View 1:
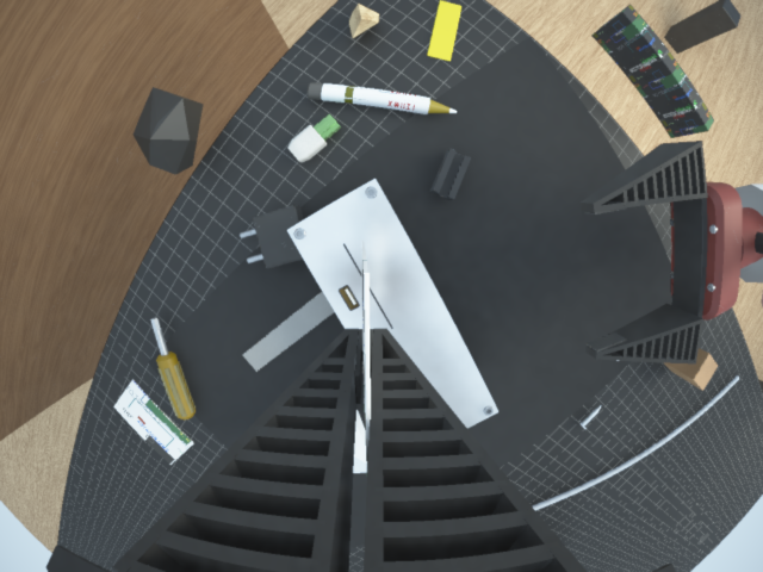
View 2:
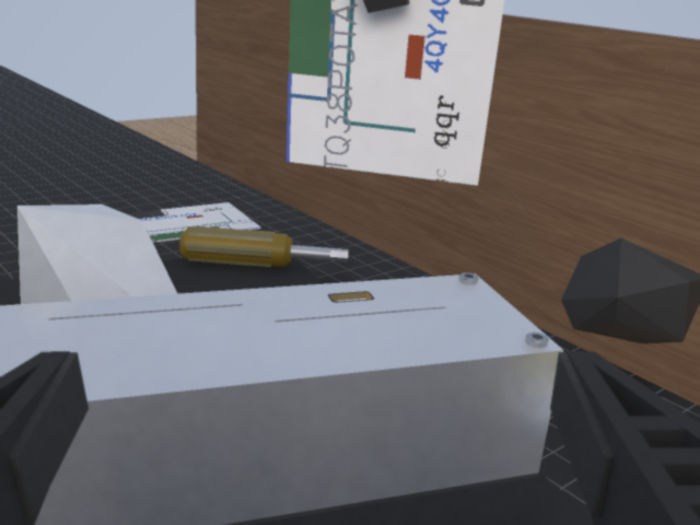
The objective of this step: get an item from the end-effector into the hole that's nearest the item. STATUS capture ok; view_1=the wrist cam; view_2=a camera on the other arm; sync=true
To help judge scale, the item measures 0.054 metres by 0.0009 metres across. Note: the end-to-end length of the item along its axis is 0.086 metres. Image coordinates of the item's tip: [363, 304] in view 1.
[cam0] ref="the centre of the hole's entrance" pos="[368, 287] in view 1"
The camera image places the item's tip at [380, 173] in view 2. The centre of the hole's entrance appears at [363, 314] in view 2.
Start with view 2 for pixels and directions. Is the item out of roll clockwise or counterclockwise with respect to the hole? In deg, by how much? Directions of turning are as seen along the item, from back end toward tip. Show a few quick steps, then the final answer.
Across its tip, its midline runs from [291, 161] to [472, 184]
Matched to the hole, that would run from [290, 177] to [463, 169]
So it's rolled about 29° clockwise
So: 29° clockwise
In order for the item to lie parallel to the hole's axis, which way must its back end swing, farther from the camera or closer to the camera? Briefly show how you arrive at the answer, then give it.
If it were straight, the item would be seen about 75° from end-on
It's seen about 71° from end-on
Its back end leans 75 - 71 = 4° closer to the camera, so its tip points farther from the camera
So: Farther
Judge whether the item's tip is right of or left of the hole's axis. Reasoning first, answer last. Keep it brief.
Tip at [380, 173], hole at [363, 314]
Gap along the axis ≈ 43.7 mm
Pushed straight in, it lands at [368, 313]
Its miss has a component of 4.4 px right
Scale that way ≈ 3.33 px/mm
Offset = 4.4 / 3.33 = 1.3 mm
So: Right
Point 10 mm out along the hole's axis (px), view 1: [367, 291]
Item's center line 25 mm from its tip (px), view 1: [363, 322]
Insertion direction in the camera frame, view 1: [0.00, -0.19, 0.98]
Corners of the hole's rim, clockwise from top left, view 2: [278, 320], [441, 306], [443, 308], [279, 322]
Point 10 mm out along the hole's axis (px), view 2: [366, 283]
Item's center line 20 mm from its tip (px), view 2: [386, 101]
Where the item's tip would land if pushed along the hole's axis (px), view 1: [367, 285]
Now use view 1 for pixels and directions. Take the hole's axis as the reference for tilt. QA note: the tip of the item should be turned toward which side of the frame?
Right
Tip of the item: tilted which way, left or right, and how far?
3° to the left
